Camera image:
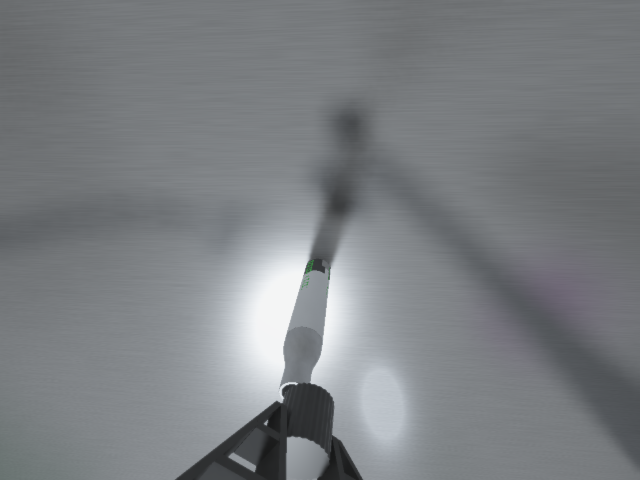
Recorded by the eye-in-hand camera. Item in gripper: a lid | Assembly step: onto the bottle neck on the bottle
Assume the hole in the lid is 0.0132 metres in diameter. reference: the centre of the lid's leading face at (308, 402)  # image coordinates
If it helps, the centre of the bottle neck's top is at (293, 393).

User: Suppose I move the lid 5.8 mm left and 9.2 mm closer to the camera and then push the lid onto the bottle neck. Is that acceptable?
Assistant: Not yet. That move goes the wrong way. Tilt the lid's back end 2 degrees right, pivoting on its leading end. Shift the lid 5.8 mm left and 9.2 mm farther from the camera. Then guide it straight on.
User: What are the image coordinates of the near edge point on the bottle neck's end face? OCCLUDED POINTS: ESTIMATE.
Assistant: (295, 382)
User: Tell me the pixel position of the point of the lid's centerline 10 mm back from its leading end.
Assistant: (303, 431)
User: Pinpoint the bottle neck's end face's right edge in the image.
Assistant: (308, 396)
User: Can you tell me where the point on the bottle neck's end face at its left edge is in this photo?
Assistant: (278, 390)
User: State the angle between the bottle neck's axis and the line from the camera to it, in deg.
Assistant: 49
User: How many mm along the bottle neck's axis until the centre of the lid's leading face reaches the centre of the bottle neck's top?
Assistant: 10.4 mm
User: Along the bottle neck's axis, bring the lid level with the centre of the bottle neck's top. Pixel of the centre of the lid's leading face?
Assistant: (312, 377)
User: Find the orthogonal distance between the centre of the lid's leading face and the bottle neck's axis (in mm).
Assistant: 10.9
